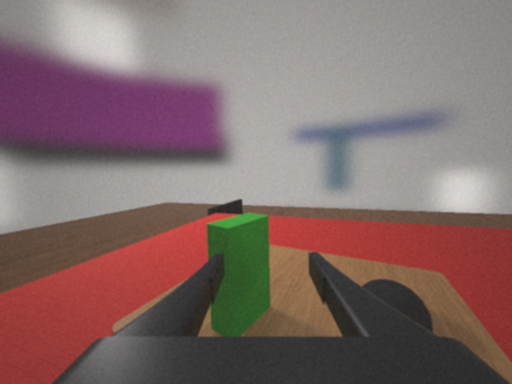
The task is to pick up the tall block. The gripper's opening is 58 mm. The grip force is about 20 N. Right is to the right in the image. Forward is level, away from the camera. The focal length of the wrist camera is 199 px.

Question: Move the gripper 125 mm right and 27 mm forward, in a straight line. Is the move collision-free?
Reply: Yes

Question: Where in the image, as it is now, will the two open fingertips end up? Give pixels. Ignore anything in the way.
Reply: (379, 244) and (451, 243)

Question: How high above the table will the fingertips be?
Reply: 79 mm

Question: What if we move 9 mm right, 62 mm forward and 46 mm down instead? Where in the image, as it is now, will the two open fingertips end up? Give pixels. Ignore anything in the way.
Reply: (244, 278) and (301, 278)

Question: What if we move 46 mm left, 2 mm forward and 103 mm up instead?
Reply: (148, 113) and (236, 110)

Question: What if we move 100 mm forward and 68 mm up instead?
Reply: (235, 168) and (285, 166)
